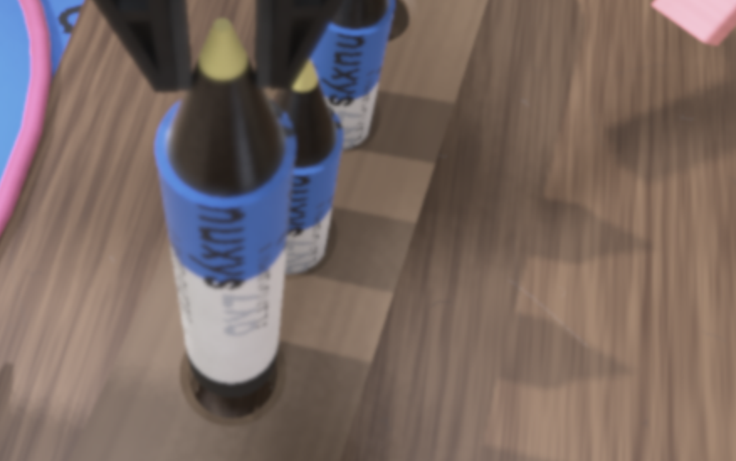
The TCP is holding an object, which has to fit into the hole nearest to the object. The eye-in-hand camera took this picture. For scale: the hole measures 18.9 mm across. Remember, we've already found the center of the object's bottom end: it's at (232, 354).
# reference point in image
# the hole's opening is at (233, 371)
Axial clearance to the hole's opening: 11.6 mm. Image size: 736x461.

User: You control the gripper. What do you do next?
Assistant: It's lined up and straight, so guide it straight in.
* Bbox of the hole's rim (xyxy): [188, 328, 277, 416]
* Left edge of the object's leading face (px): (193, 356)
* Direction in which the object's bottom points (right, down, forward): [-0.07, 0.52, 0.85]
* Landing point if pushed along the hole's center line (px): (233, 371)
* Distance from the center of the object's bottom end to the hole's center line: 0.1 mm
